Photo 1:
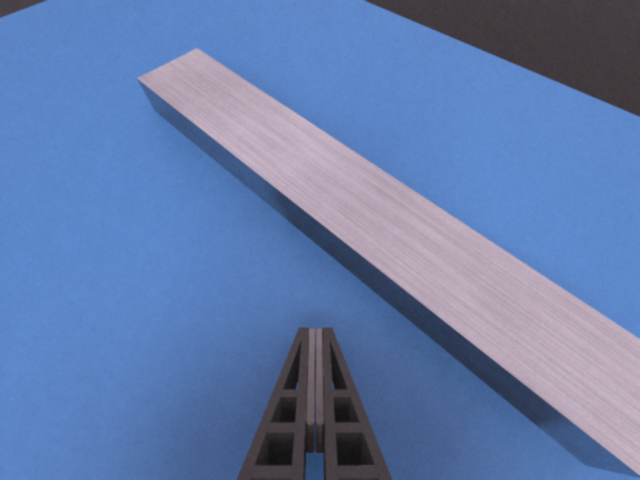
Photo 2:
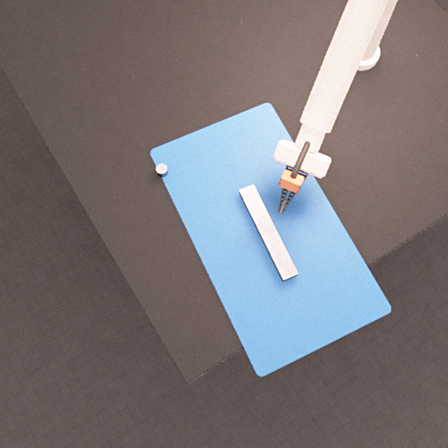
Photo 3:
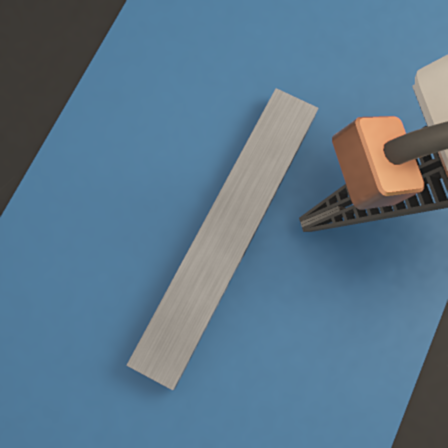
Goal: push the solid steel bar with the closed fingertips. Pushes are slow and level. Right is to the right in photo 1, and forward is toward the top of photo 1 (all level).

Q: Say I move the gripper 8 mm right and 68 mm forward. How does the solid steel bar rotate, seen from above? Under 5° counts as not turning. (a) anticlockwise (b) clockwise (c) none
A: c
